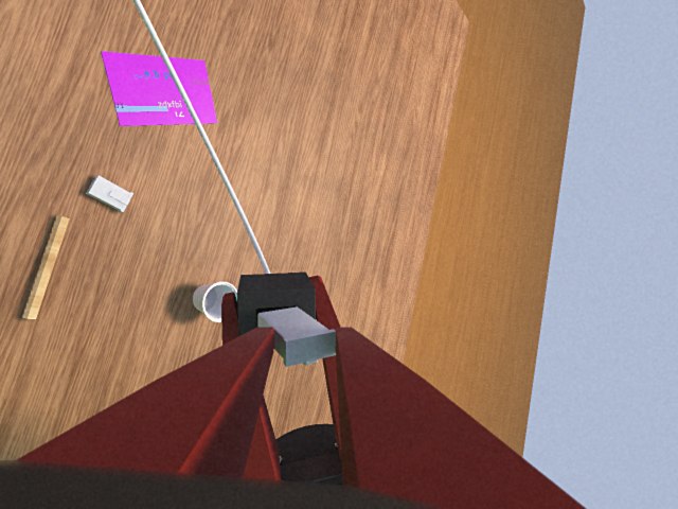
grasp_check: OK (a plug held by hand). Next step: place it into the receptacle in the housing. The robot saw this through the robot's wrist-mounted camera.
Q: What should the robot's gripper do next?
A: Swing the plug's rear end 19° to the left and 5° toward the viewer, pivoting on its leading end. Then slide it straight in.
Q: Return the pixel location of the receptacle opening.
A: (277, 317)
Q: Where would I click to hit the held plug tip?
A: (278, 319)
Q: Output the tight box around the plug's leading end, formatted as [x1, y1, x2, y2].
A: [257, 306, 297, 333]
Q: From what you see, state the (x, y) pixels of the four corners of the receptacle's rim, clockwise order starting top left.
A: (255, 308), (298, 305), (299, 325), (256, 328)
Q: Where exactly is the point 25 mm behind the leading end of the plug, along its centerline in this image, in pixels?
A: (309, 346)
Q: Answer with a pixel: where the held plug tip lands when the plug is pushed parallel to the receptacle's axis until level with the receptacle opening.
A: (278, 317)
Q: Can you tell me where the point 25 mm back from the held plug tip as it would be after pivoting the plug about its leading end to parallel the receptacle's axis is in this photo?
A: (282, 346)
